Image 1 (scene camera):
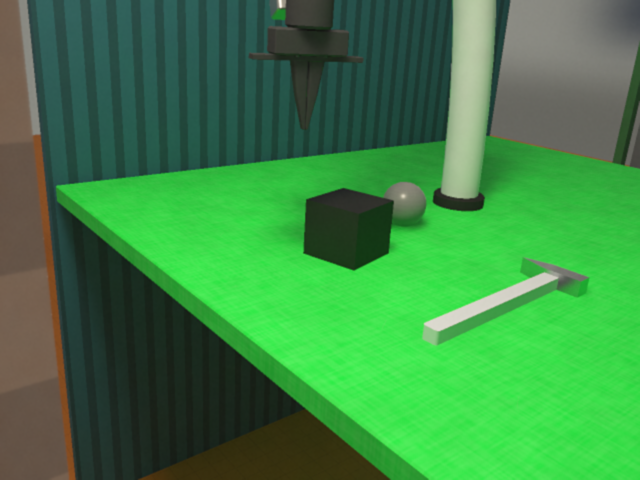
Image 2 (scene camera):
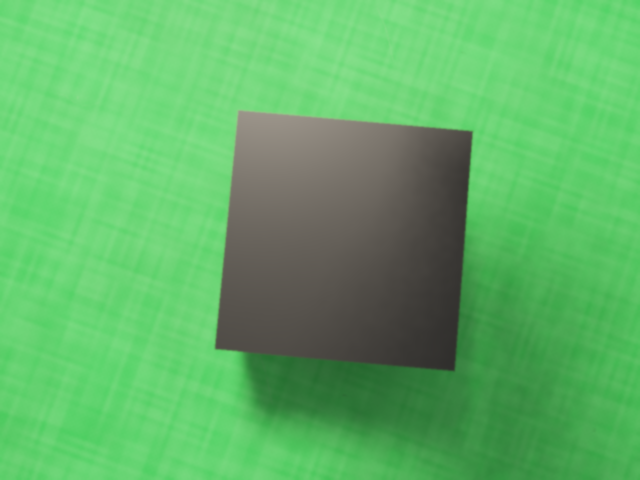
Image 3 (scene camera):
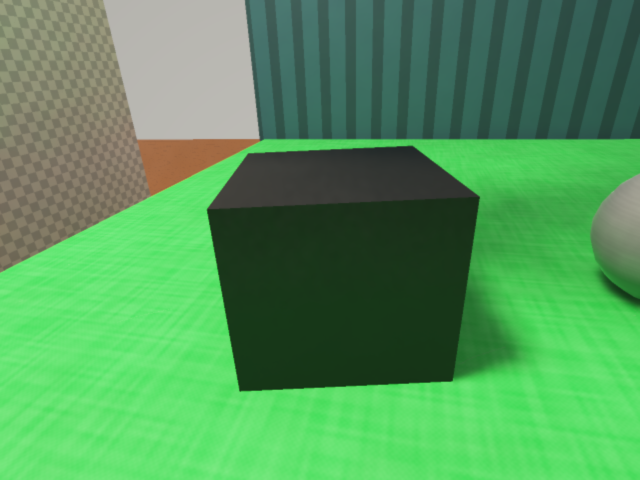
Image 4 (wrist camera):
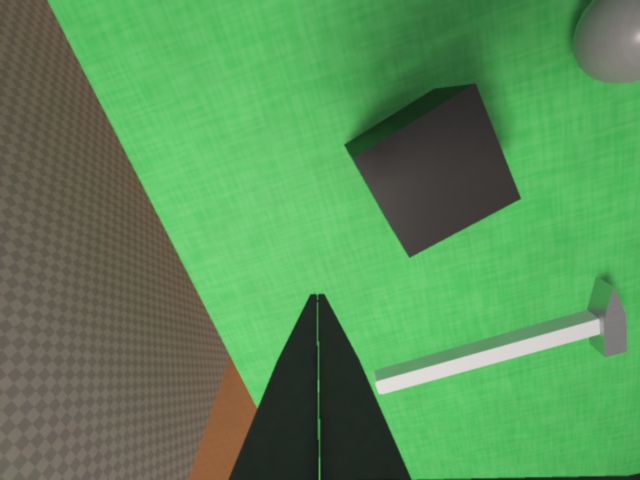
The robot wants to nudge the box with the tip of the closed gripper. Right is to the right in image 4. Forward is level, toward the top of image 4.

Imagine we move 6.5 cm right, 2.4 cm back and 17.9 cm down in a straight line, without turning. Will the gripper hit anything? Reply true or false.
true
